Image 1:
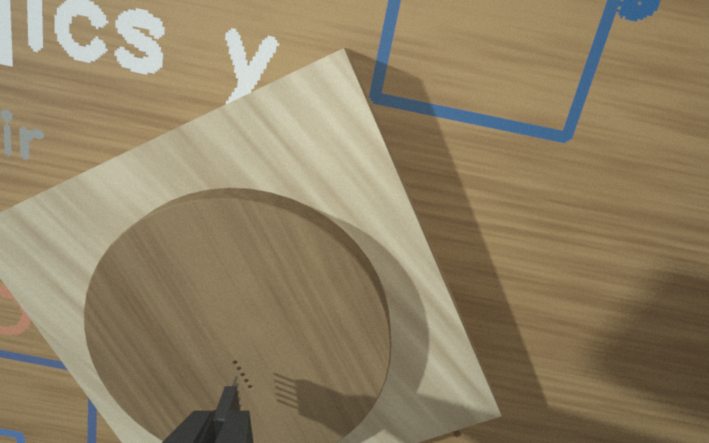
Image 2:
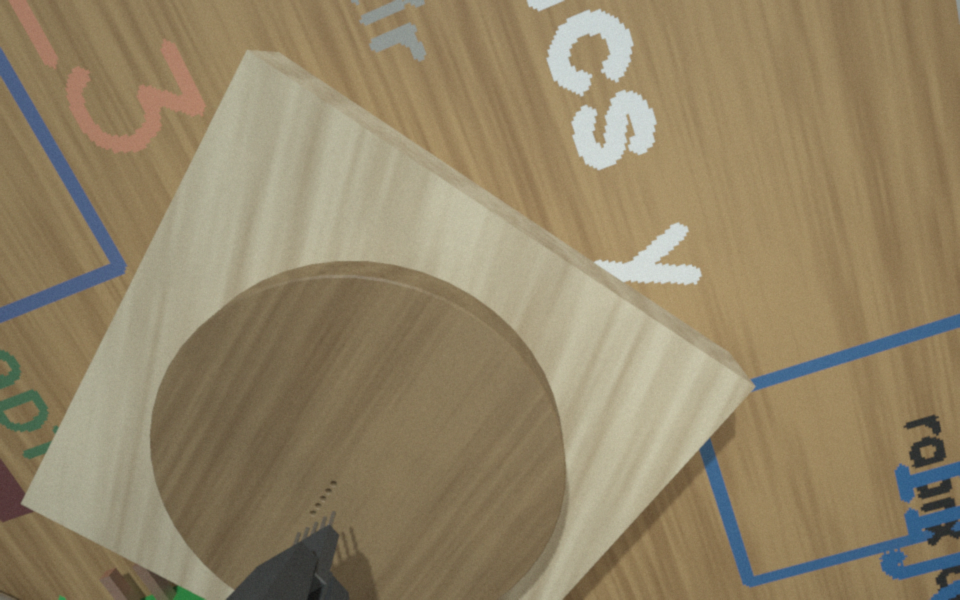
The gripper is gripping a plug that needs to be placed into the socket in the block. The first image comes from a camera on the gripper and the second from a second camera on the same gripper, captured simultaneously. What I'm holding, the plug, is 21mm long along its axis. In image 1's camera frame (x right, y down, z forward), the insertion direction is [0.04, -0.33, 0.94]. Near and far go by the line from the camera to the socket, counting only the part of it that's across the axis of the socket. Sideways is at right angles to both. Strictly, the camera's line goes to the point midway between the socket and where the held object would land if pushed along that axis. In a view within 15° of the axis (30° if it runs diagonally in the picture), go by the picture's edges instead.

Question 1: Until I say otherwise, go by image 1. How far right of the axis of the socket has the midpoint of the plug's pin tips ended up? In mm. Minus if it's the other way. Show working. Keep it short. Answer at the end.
Tip at (238, 391), socket at (242, 375)
Gap along the axis ≈ 8.4 mm
Pushed straight in, it lands at (245, 374)
Its miss has a component of 1.6 px right
Scale that way ≈ 3.11 px/mm
Offset = 1.6 / 3.11 = 0.5 mm
=> 0.5

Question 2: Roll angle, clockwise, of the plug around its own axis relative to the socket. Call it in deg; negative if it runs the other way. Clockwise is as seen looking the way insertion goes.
22

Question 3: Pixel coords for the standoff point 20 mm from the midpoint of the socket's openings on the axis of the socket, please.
(225, 419)

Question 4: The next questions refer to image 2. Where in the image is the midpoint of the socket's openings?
(323, 498)

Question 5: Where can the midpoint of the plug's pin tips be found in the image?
(316, 523)

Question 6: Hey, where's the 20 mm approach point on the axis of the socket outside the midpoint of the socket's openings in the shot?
(297, 557)

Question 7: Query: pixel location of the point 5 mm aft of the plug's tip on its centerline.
(311, 538)

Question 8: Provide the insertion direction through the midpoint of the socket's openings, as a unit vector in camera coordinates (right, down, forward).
[0.04, -0.33, 0.94]

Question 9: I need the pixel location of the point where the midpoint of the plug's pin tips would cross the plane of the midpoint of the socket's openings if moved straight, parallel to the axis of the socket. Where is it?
(326, 500)

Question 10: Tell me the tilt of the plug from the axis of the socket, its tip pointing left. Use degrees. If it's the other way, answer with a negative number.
4

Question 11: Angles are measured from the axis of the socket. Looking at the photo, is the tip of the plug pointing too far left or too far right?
It's pointing too far left.

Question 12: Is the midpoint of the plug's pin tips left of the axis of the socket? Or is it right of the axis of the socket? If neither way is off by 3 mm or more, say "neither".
neither
